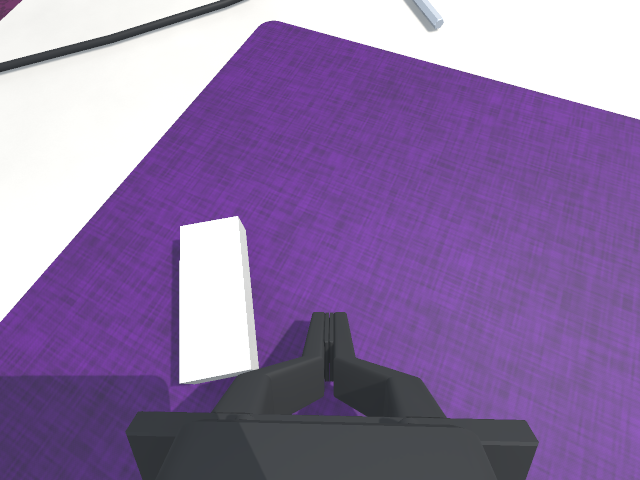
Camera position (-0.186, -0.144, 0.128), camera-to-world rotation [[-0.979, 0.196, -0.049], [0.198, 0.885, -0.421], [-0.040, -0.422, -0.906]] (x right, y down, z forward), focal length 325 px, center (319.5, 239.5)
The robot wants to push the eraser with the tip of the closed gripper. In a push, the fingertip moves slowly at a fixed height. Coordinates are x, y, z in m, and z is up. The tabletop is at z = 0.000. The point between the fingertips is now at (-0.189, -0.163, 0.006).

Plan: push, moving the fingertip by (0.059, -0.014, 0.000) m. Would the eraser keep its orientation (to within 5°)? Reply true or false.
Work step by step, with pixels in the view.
The push goes from (329, 331) to (168, 326).
In the view, it goes mostly left.
The center of mass is at (217, 295).
The push's line passes below the center of mass.
Pushing left, below the center of mass, turns it clockwise.
Answer: false
